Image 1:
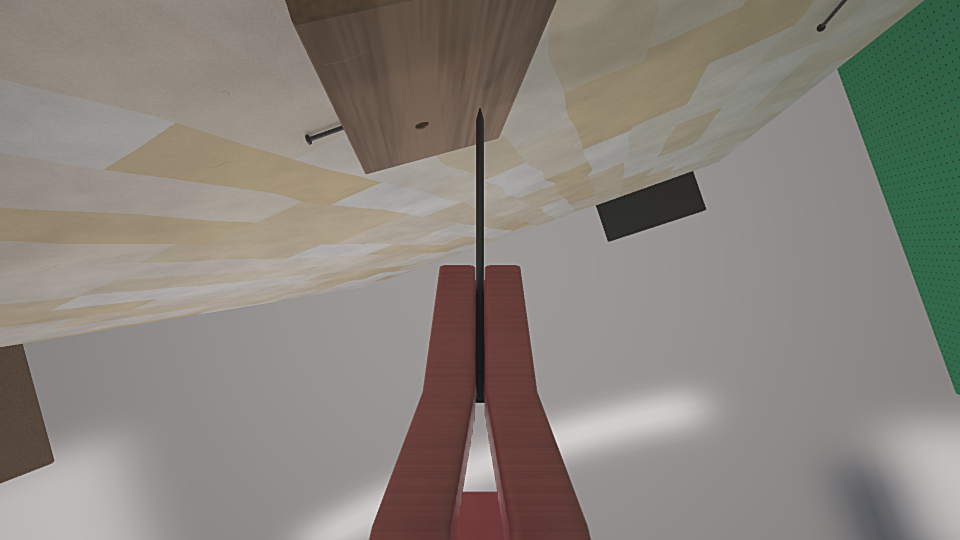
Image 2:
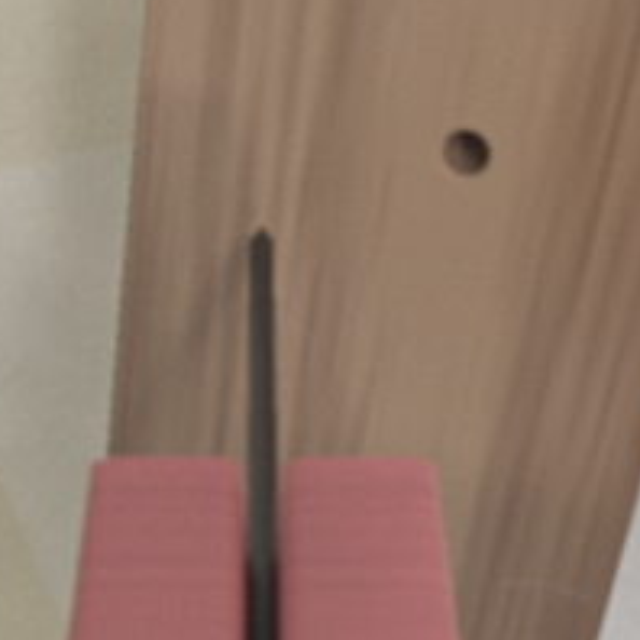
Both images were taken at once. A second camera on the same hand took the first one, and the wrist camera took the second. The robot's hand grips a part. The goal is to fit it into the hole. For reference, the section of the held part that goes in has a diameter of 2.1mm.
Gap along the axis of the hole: 3.1 mm
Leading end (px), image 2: (261, 228)
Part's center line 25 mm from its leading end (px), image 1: (479, 202)
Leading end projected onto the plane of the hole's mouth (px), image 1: (476, 96)
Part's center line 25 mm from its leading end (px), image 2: (261, 377)
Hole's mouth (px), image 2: (465, 154)
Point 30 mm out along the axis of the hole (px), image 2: (366, 312)
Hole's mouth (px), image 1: (422, 125)
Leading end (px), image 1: (479, 108)
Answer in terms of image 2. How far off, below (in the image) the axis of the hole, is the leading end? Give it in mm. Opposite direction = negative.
7.1
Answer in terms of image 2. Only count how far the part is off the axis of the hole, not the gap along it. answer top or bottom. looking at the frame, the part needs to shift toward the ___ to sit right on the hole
top
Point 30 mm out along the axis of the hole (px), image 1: (455, 228)
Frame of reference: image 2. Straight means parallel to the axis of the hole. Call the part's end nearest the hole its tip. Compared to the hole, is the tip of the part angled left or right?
Left.
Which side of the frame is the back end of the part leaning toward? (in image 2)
Right
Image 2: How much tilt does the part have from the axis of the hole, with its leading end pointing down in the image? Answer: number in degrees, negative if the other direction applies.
-1
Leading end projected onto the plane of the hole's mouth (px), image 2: (273, 214)
